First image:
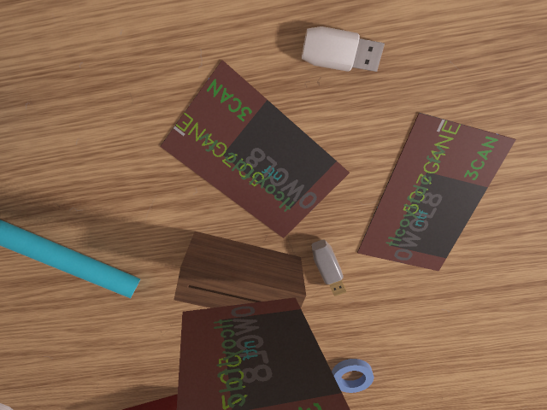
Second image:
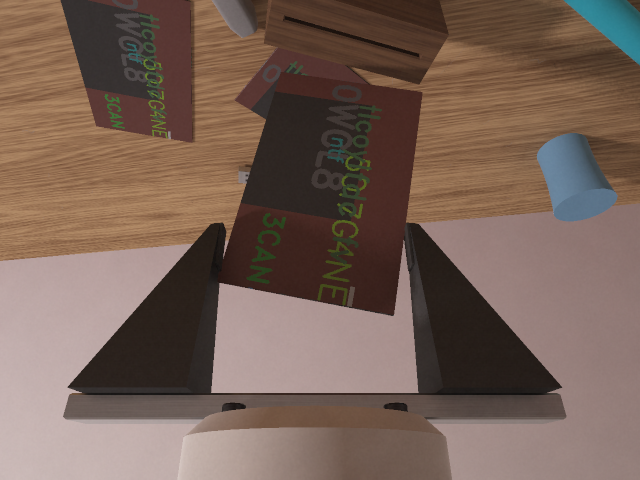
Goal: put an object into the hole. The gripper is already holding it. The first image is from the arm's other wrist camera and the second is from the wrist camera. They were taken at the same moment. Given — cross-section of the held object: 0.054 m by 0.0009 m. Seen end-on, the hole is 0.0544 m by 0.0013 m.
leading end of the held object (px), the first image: (240,304)
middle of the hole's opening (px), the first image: (239,298)
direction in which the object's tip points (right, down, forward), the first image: [-0.20, -0.33, 0.92]
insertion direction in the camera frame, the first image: [0.00, -0.45, 0.89]
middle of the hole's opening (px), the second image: (355,38)
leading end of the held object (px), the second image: (350,82)
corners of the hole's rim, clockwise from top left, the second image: (288,17), (418,54), (417,57), (287,21)
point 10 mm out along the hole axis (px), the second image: (357,55)
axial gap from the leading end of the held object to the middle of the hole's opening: 14.3 mm
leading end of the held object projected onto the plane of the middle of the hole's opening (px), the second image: (349,58)
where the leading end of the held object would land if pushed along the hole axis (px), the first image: (242,285)
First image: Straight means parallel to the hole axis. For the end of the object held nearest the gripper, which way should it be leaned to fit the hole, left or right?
left
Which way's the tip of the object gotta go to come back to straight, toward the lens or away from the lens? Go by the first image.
Toward
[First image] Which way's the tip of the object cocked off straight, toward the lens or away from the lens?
Away
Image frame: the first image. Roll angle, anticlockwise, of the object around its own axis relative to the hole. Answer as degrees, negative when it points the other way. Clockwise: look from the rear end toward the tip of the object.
16
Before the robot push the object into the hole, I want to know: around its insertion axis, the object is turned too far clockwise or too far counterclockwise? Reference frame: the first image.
Too far counterclockwise
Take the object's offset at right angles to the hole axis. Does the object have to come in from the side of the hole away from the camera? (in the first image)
No
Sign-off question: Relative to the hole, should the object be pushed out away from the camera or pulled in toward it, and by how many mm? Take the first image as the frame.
Out away from the camera, 8.4 mm
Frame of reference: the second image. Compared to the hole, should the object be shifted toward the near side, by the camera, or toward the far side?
Toward the near side, 7.8 mm.
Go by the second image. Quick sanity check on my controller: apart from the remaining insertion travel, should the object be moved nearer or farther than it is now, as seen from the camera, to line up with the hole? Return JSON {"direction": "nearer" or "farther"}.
{"direction": "nearer"}
